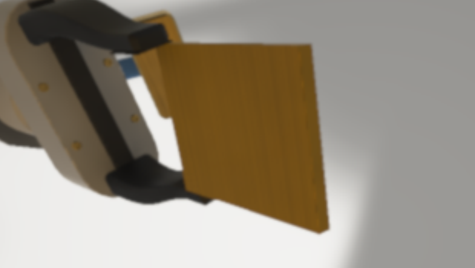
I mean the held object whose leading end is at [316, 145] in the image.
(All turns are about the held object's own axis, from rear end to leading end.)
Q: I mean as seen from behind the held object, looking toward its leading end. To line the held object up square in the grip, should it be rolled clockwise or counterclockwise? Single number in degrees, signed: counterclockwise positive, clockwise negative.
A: -13
